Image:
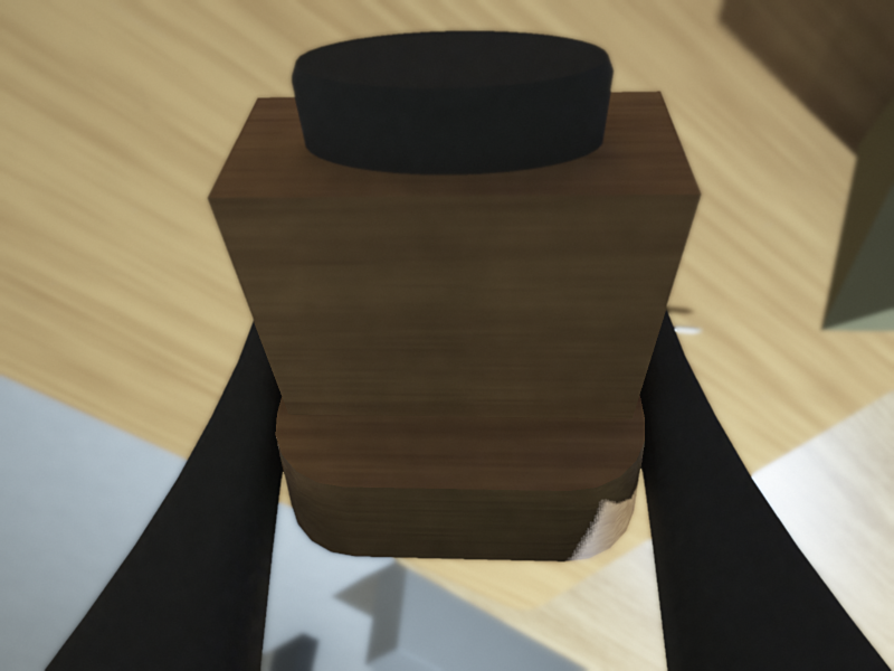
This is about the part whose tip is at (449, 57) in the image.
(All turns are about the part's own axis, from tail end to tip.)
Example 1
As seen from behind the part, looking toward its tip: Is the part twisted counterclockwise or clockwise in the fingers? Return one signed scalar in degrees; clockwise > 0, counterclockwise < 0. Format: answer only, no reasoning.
-2
